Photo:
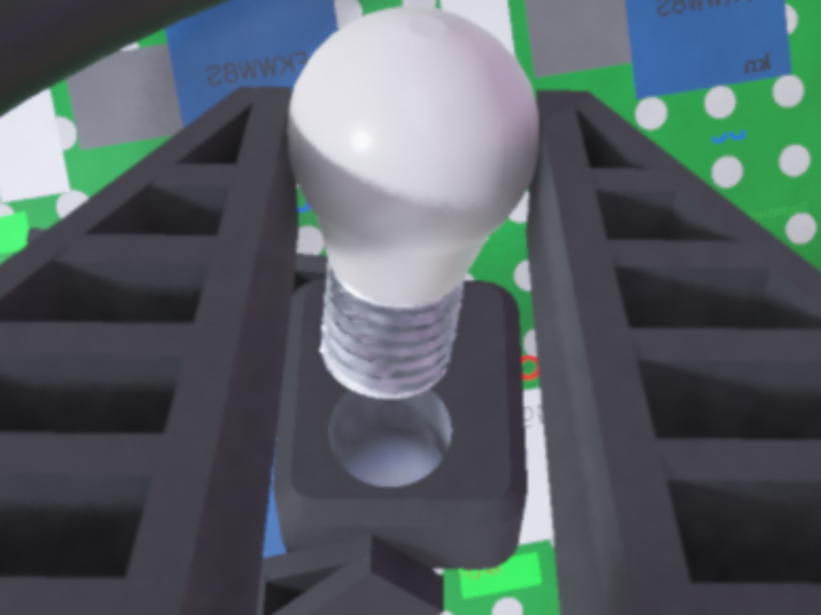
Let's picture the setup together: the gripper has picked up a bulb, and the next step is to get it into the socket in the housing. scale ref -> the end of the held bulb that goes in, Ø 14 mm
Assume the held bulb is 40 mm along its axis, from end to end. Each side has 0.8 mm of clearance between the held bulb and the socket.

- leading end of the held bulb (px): (386, 352)
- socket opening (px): (389, 429)
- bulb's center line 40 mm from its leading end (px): (426, 31)
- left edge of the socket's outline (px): (328, 431)
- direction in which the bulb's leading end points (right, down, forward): [-0.11, 0.77, 0.63]
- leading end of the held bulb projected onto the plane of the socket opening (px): (388, 471)

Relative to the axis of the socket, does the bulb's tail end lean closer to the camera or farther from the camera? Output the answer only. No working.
farther

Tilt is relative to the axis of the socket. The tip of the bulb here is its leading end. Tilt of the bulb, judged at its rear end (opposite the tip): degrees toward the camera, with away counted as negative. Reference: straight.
-12°

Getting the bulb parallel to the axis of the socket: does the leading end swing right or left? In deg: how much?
right, 6°

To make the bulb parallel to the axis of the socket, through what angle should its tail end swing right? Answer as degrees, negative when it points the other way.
-6

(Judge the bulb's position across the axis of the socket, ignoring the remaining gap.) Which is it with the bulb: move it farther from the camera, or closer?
Move it farther from the camera, 6 mm.

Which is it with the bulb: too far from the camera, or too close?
Too close to the camera, 6 mm.

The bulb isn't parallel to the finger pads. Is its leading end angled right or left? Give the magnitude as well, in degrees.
left, 5°
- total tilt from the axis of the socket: 14°
